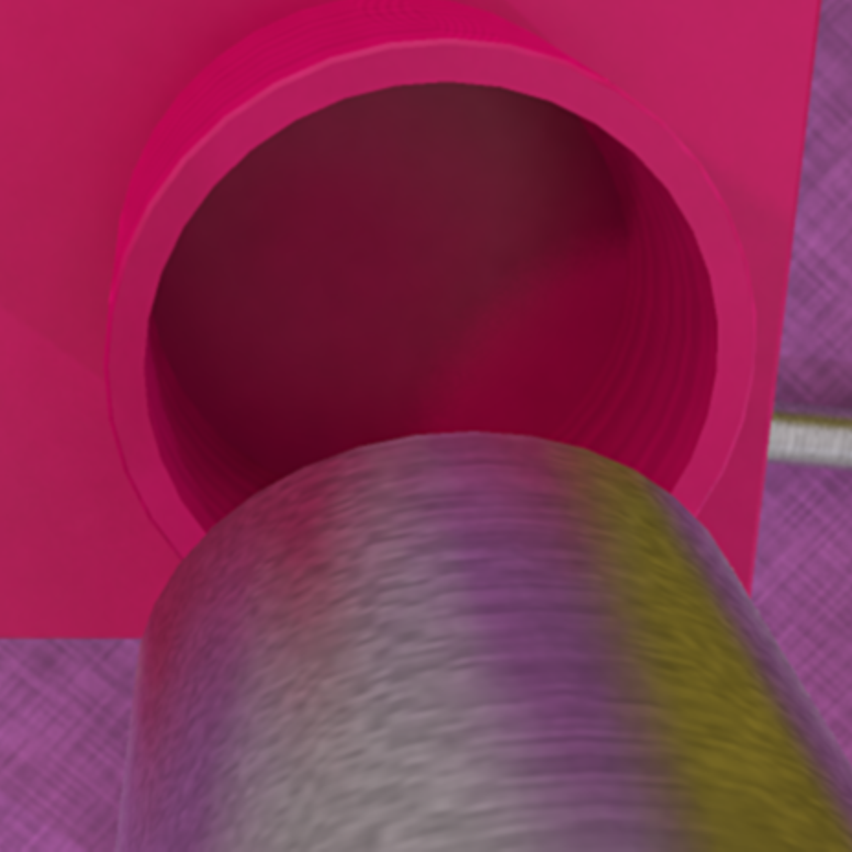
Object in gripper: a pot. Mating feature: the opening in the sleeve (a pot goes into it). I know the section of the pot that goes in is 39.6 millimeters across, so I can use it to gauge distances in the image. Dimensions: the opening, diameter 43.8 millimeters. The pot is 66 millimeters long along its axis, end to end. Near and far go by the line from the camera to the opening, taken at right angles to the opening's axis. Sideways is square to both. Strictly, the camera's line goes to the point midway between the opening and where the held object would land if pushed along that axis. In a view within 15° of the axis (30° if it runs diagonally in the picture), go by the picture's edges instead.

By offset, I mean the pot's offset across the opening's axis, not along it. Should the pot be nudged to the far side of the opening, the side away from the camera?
No

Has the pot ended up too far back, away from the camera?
Yes

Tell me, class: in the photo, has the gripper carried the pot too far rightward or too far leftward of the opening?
It has carried it too far leftward.

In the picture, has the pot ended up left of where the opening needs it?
Yes

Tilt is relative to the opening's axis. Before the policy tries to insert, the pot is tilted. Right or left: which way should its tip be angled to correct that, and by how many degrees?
Left, 4 degrees

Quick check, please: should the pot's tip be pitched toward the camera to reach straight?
No

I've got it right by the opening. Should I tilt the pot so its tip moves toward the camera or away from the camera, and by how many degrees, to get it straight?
Tip away from the camera, 12°
